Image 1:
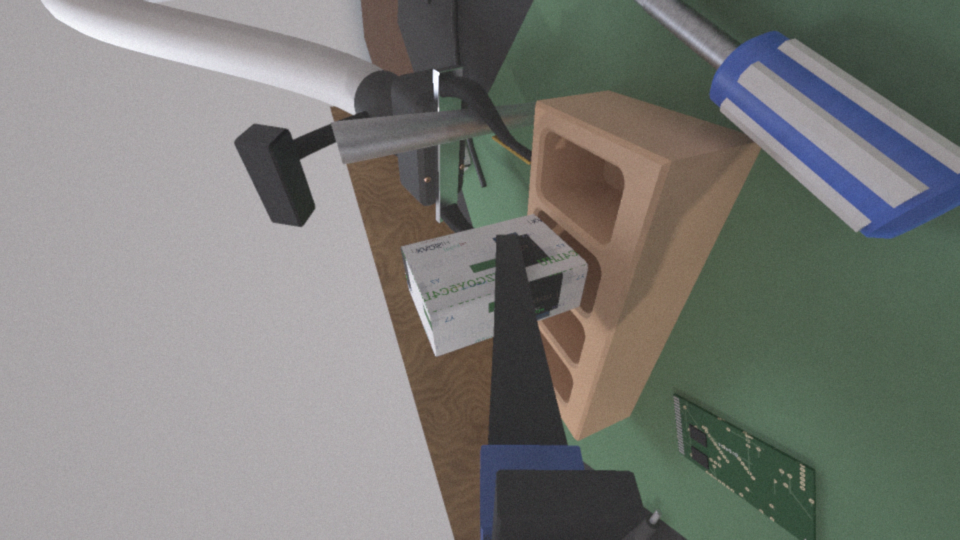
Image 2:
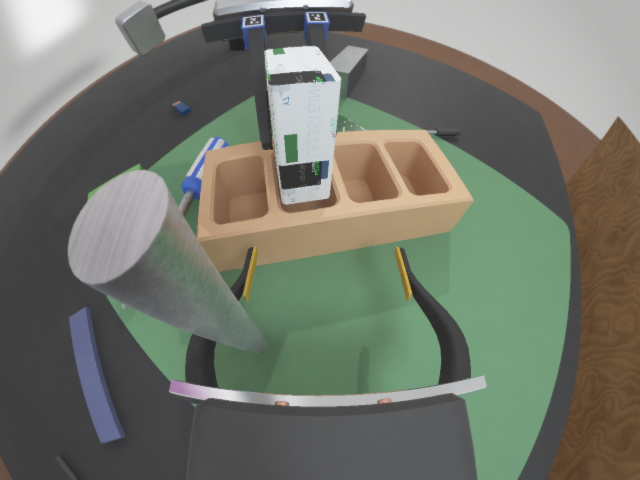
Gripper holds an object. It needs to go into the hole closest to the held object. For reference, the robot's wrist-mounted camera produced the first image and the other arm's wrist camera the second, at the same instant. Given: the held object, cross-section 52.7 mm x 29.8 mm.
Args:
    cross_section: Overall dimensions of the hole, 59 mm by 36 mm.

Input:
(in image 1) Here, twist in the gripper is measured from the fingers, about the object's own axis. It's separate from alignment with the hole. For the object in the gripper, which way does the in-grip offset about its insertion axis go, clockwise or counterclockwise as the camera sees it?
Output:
counterclockwise

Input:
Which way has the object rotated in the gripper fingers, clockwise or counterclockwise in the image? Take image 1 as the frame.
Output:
Counterclockwise

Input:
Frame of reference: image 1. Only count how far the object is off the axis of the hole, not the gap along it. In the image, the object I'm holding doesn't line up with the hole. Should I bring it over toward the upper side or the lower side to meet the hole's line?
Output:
lower

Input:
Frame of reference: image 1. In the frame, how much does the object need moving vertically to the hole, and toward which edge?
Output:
2.1 mm, toward the bottom edge

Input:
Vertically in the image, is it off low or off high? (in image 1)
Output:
High
